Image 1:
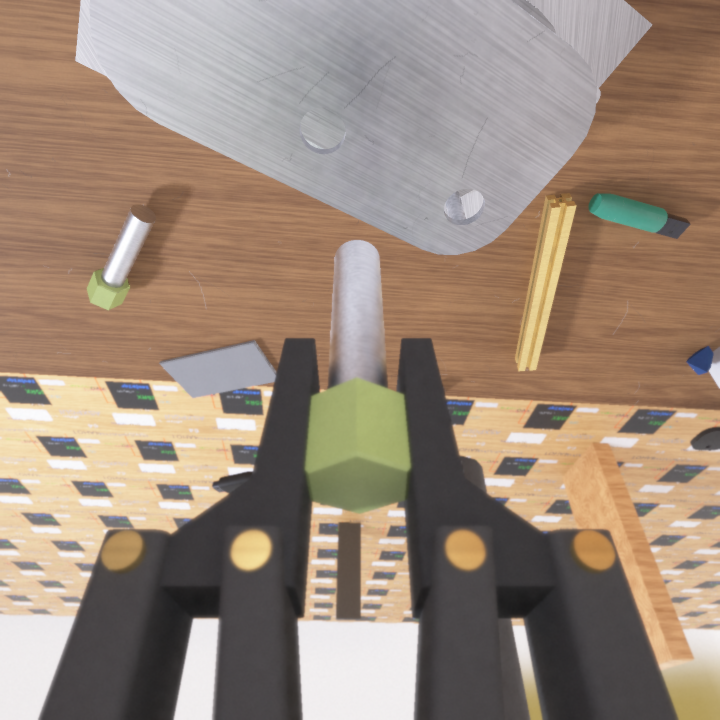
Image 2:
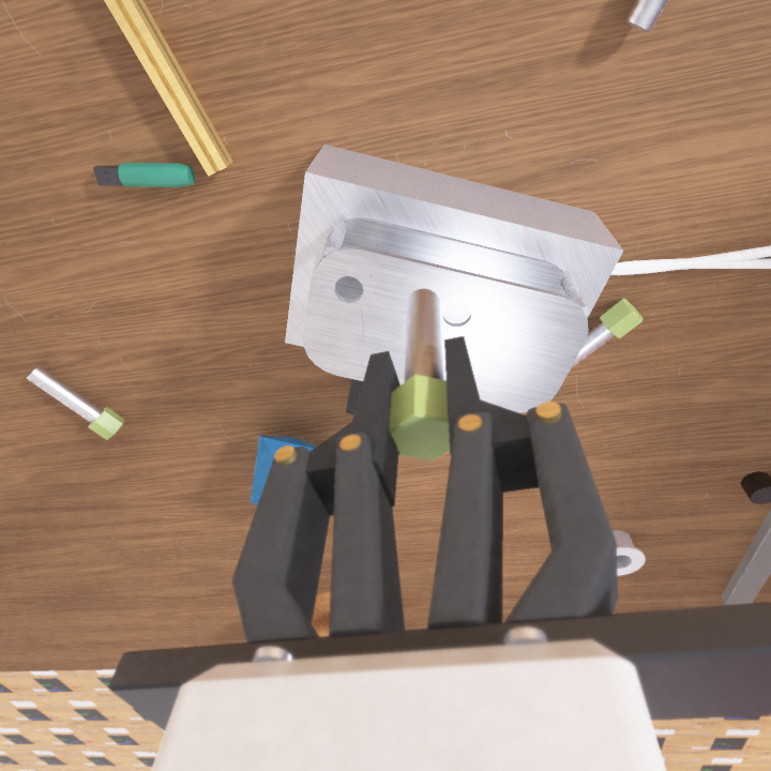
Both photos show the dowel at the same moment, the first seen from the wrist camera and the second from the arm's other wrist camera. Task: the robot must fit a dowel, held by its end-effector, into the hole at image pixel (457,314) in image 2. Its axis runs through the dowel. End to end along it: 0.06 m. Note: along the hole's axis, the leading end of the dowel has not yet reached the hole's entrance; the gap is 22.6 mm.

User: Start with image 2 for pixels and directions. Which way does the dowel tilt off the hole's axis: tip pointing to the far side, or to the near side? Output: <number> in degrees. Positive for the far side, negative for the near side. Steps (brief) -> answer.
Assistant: Tip at (423, 302)
50 mm back along its center line: (424, 411)
If it were straight, that would be at (421, 400)
The difference has a component of 11.1 px to the far side
At about 3.13 px/mm, that's 11.1 / 3.13 = 3.5 mm
Its tail end leans asin(3.5 / 50) = 4° that way, so its tip points to the near side
=> -4
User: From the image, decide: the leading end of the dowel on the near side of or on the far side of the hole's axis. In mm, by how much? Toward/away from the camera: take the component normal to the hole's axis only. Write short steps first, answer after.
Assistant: Image 2: tip at (423, 302), hole at (457, 314)
Image 1: tip at (357, 259), hole at (322, 131)
Let g be the gap along the axis, d the offset away from image 2's camera, and s the offset to the right in image 2
s ≈ -11.4 mm
In image 2 it looks -4.9 mm out along the axis: 0.5 g + 0.87 d + 0.05 s = -4.9
In image 1 it looks 25.6 mm out along the axis: 0.4 g - 0.92 d - 0.01 s = 25.6
Solving: g = 22.5 mm, d = -17.9 mm
=> Near side, 17.9 mm
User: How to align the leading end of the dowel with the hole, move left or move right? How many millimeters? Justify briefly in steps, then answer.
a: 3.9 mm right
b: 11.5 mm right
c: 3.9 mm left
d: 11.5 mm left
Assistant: Tip at (423, 302), hole at (457, 314)
Gap along the axis ≈ 22.6 mm
Pushed straight in, it lands at (423, 272)
Its miss has a component of 31.5 px left
Scale that way ≈ 2.75 px/mm
Offset = 31.5 / 2.75 = 11.5 mm
=> b
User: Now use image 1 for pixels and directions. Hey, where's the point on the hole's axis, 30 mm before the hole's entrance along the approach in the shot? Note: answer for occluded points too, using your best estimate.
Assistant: (314, 200)
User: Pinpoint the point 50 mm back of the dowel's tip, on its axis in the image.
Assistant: (358, 434)
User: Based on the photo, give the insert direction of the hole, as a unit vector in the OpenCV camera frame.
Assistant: [0.00, -0.75, 0.66]
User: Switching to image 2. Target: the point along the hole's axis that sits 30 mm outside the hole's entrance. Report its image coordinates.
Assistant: (461, 360)
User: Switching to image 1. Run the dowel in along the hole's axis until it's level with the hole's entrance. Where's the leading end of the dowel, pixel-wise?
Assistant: (357, 207)
